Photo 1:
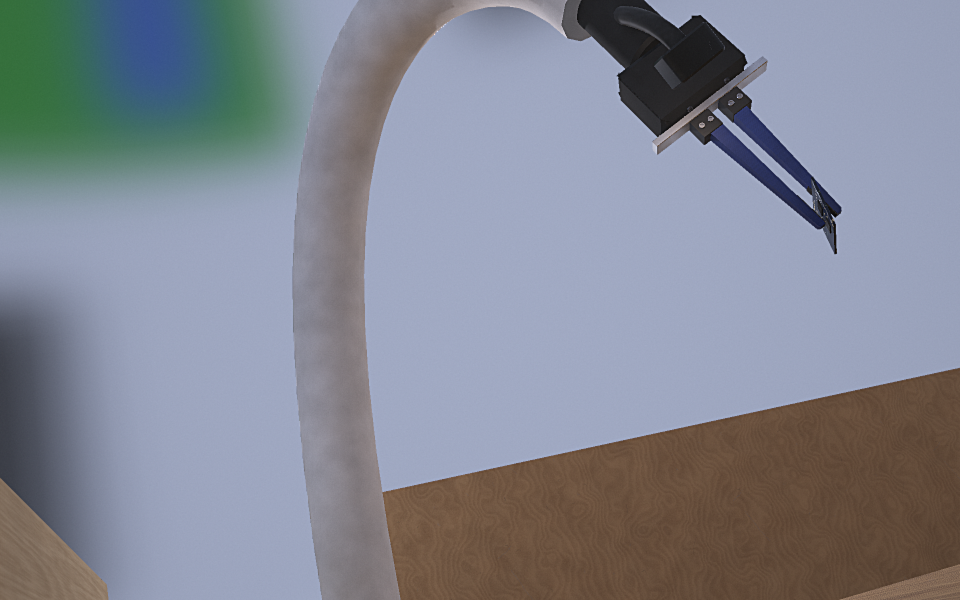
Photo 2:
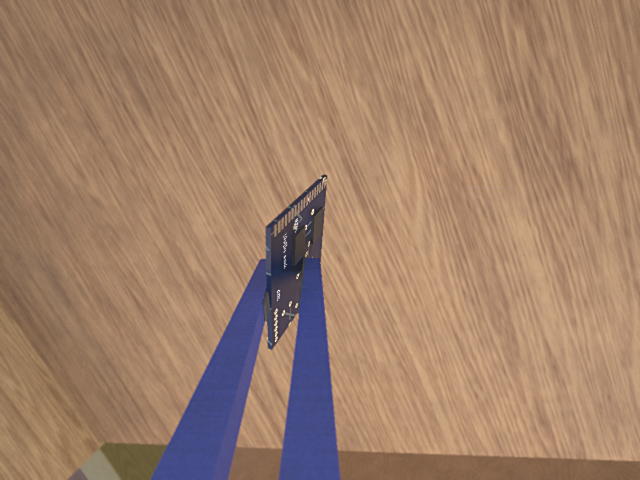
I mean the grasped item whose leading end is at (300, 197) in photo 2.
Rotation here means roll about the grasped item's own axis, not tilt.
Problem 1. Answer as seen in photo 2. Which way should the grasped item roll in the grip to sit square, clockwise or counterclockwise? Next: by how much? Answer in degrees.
Counterclockwise, 22.3°
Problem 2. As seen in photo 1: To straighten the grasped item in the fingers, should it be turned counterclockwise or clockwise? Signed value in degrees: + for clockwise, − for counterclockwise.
-22.3
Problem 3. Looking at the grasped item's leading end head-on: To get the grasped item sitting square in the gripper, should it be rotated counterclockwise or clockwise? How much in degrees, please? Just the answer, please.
Counterclockwise, 22.3°
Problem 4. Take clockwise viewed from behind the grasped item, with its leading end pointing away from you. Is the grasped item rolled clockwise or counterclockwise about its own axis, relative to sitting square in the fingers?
Counterclockwise
